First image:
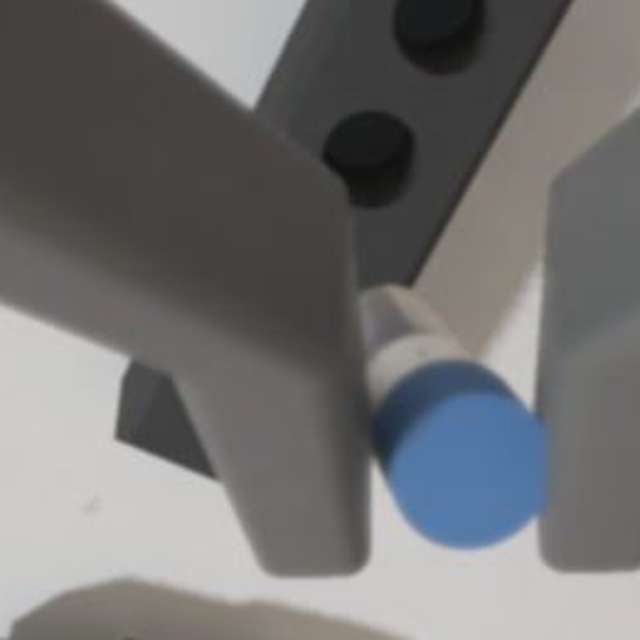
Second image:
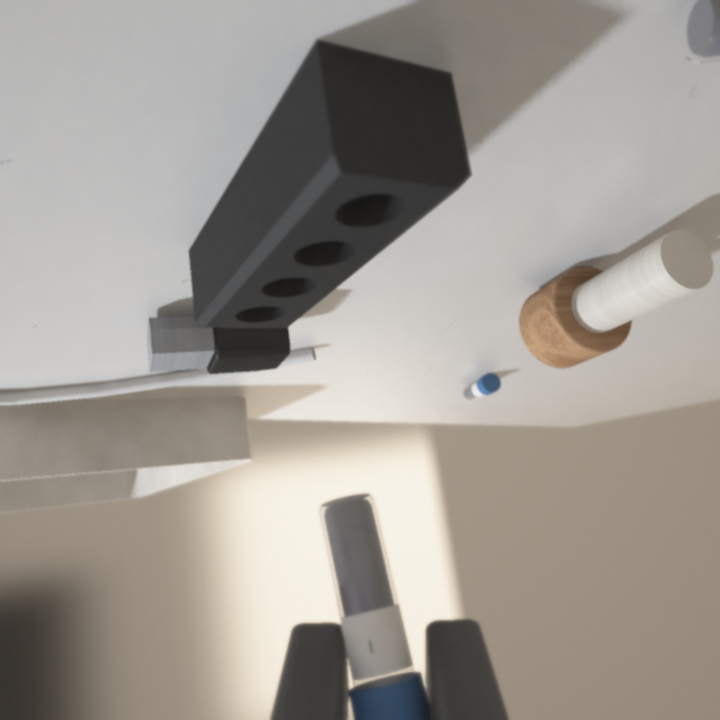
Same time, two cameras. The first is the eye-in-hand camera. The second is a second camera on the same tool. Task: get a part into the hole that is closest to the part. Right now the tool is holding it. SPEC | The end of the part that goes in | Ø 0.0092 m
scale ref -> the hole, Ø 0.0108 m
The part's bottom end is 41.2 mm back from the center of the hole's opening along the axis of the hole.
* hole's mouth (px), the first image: (371, 160)
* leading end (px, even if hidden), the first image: (384, 335)
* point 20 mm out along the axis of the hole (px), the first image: (387, 222)
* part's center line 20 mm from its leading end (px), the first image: (429, 404)
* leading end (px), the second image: (345, 500)
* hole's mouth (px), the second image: (324, 254)
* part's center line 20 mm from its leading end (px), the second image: (373, 631)
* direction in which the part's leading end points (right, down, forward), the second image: [-0.22, -0.91, 0.34]
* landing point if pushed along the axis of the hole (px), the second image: (313, 262)
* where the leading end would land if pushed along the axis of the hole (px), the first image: (351, 186)
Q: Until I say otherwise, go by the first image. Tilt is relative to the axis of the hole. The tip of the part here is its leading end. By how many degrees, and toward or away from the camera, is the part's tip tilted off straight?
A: 6 degrees, away from the camera.
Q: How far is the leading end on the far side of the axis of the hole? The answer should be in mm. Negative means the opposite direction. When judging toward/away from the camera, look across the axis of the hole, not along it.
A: 2.3
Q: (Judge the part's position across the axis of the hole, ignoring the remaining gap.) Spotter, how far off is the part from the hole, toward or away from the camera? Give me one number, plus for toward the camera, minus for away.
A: -2.3 mm
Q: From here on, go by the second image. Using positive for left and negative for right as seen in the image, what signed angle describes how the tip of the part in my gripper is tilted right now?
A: 5°
